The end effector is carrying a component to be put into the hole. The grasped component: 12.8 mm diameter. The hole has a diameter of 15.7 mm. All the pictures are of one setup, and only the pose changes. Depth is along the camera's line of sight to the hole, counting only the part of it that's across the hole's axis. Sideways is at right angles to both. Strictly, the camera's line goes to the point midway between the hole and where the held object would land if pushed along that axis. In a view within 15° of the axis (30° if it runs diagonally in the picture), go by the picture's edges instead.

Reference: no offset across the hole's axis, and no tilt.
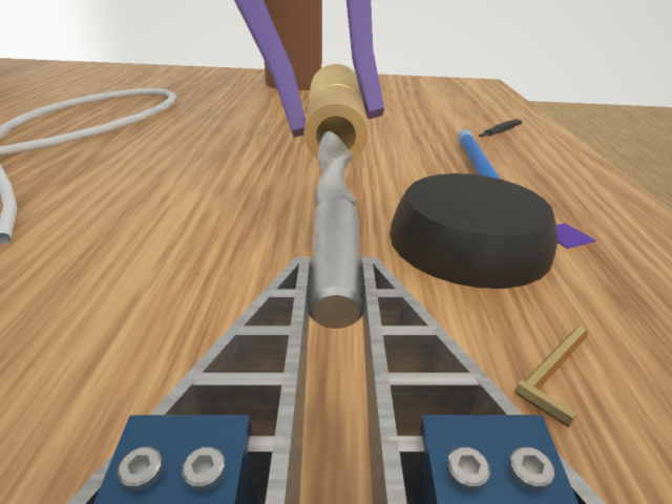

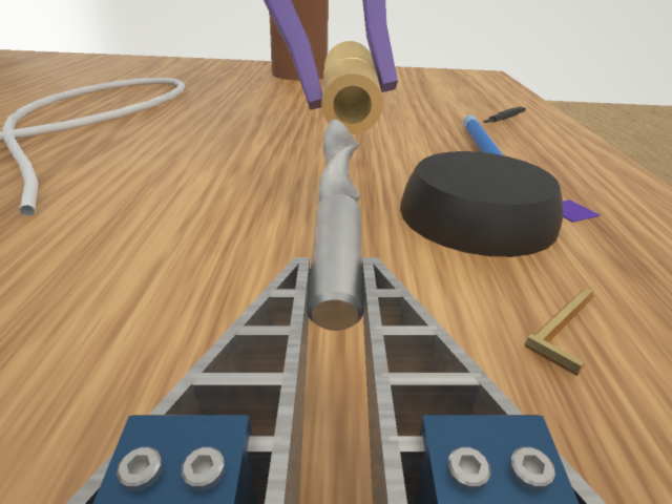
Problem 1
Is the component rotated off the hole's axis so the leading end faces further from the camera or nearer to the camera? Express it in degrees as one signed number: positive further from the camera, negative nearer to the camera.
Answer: -4
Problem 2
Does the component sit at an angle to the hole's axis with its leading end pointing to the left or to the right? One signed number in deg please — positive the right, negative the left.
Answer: 2
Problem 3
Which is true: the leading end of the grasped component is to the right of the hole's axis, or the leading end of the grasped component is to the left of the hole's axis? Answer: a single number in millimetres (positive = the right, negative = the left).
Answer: -4.8
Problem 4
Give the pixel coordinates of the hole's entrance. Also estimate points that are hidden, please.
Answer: (352, 105)
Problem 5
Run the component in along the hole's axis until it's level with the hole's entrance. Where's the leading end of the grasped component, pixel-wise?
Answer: (340, 110)

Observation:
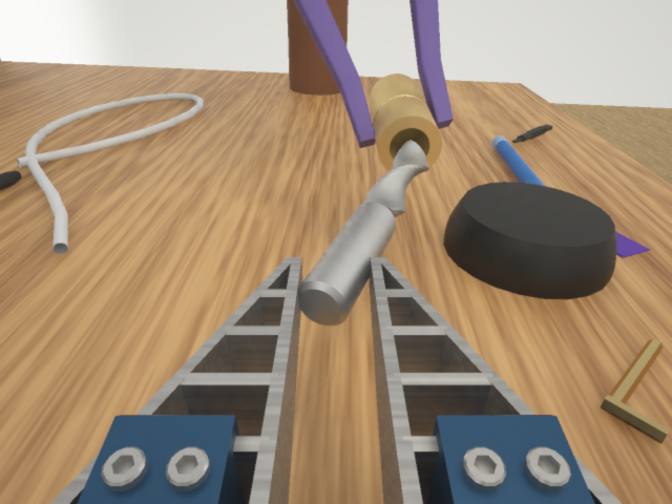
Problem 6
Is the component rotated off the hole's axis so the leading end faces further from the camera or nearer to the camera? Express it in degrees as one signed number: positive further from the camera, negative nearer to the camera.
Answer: 10
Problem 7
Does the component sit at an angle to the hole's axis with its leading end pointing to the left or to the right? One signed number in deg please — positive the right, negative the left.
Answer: 20
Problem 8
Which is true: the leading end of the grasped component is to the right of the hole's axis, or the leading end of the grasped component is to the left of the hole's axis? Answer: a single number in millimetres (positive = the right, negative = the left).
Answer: 1.7
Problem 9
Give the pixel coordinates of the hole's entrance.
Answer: (409, 147)
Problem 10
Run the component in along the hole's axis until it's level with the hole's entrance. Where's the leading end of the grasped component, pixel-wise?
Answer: (413, 143)

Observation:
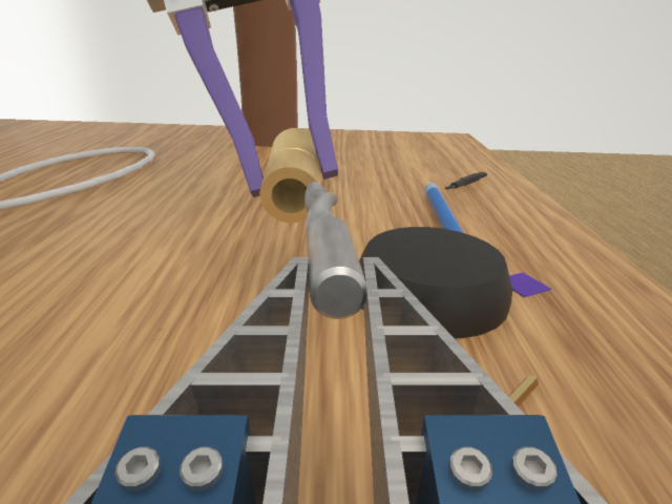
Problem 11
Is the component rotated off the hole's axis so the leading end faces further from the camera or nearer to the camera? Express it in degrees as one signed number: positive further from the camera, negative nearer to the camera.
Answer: 10
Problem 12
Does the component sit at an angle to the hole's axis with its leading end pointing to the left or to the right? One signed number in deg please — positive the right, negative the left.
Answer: -2
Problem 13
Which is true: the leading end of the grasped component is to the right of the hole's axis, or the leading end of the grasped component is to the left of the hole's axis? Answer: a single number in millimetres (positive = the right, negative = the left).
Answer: 11.9
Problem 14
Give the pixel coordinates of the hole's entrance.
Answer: (290, 196)
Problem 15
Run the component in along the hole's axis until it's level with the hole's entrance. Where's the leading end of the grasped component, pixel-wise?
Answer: (320, 187)

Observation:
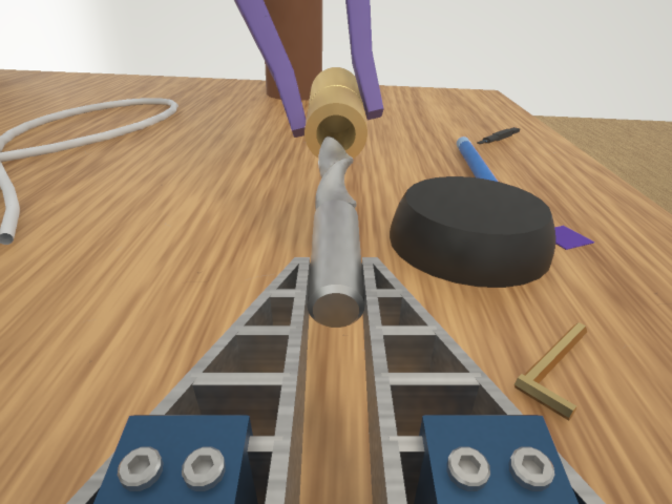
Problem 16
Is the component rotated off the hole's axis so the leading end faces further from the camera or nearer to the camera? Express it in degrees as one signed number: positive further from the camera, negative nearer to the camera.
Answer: 0
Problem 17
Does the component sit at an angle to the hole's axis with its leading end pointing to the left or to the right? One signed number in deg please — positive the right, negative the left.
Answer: 0
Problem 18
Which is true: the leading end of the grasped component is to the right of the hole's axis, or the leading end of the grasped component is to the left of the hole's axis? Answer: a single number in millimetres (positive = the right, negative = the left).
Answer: 0.0
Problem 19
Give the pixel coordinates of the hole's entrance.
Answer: (336, 134)
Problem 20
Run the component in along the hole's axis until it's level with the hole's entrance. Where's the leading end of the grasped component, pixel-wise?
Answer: (335, 138)

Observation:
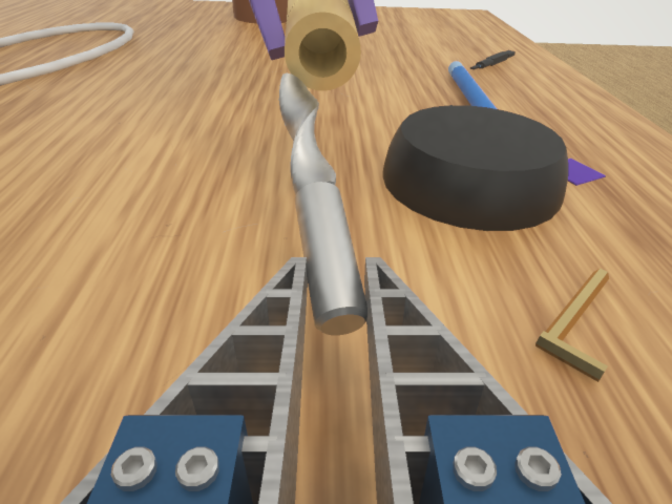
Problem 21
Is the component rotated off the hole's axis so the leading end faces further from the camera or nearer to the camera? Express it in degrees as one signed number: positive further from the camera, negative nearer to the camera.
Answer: -13
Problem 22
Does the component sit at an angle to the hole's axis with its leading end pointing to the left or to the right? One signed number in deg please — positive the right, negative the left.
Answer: -7
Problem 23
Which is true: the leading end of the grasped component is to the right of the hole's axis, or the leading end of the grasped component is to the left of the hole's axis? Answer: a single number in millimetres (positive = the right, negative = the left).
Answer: -9.4
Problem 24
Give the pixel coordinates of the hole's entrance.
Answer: (322, 53)
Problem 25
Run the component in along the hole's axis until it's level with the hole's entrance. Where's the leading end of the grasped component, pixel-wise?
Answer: (295, 84)

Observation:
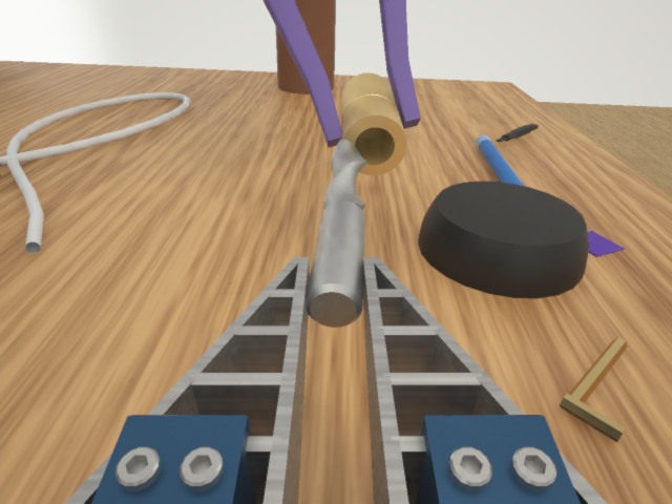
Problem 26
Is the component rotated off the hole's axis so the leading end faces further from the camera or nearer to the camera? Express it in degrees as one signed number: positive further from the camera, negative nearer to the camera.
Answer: 3
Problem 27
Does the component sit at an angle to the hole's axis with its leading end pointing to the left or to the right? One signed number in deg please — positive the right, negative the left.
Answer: 4
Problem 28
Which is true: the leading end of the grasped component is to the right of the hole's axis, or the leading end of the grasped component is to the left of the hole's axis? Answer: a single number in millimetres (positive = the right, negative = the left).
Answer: -9.4
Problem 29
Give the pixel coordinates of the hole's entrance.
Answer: (374, 146)
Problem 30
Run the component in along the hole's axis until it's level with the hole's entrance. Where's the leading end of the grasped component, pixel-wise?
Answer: (350, 146)

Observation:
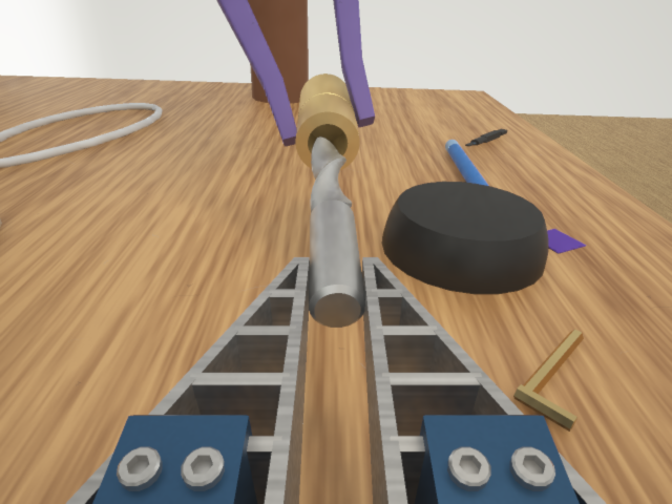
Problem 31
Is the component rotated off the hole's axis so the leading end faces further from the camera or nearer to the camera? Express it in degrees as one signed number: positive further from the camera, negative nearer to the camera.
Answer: 0
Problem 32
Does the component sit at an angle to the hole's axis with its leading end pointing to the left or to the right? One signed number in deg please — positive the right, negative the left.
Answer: 0
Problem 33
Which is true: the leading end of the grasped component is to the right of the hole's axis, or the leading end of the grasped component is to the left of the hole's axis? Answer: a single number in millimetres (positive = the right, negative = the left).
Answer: 0.0
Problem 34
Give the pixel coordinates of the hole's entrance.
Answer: (327, 143)
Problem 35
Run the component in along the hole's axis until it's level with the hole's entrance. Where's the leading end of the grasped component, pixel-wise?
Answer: (327, 143)
